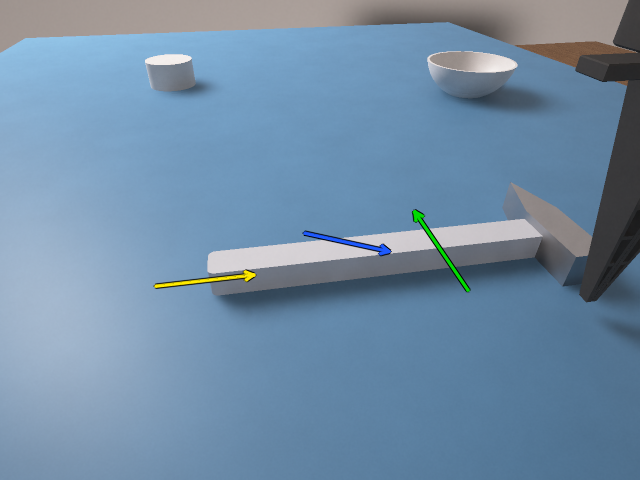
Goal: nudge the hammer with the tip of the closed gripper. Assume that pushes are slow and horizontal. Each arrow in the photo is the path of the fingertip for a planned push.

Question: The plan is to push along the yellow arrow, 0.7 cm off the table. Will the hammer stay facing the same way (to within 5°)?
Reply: Yes.
